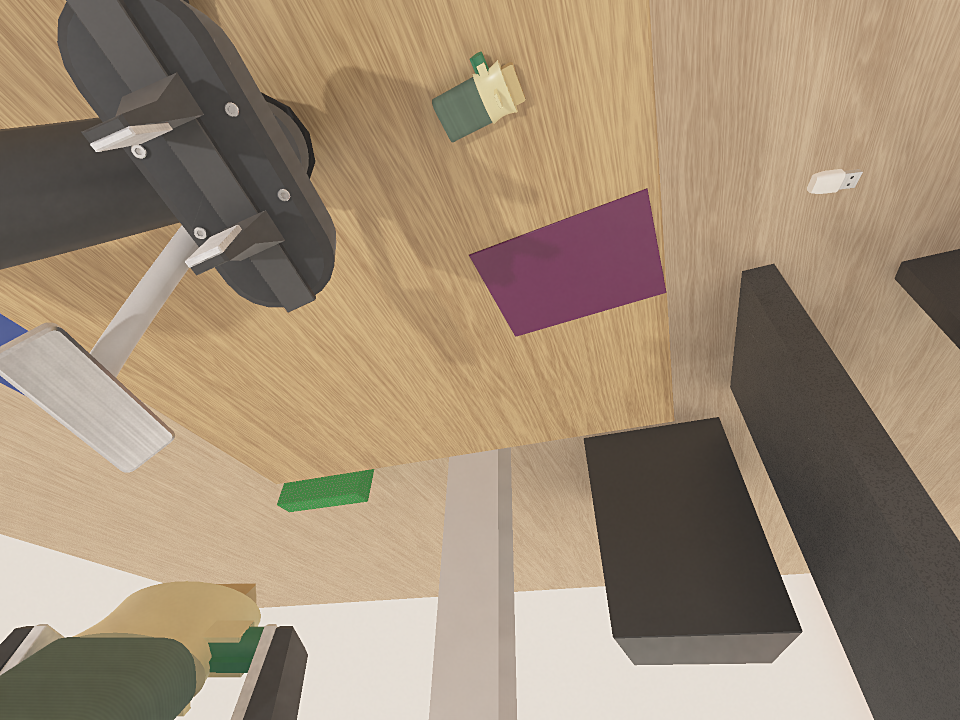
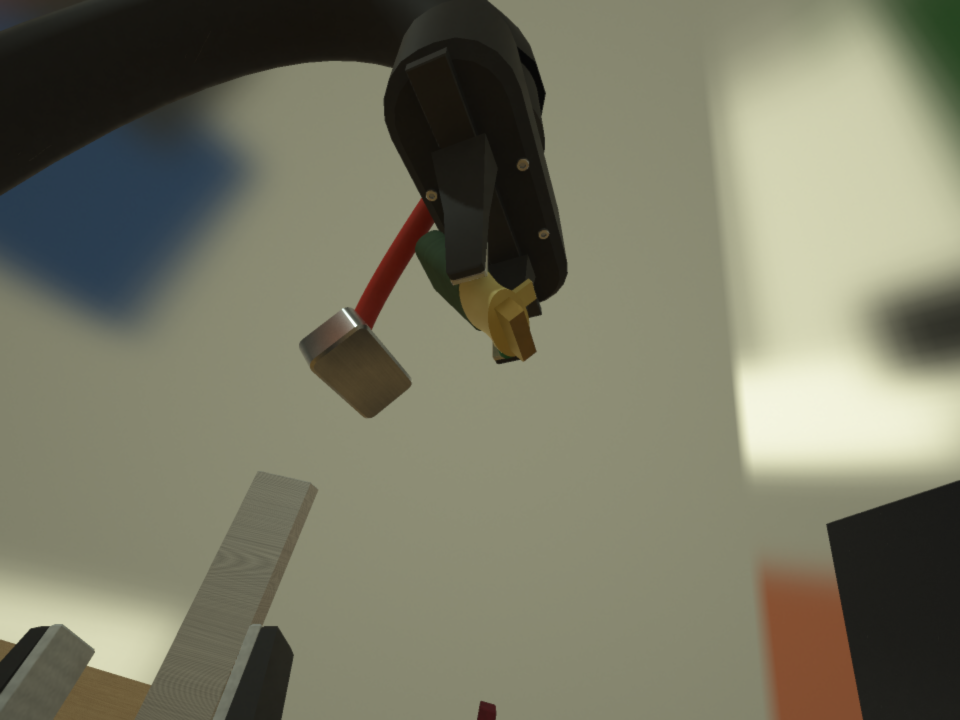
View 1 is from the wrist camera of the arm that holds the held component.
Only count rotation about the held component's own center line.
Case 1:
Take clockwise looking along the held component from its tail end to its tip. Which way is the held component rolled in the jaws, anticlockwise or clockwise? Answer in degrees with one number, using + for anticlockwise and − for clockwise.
2
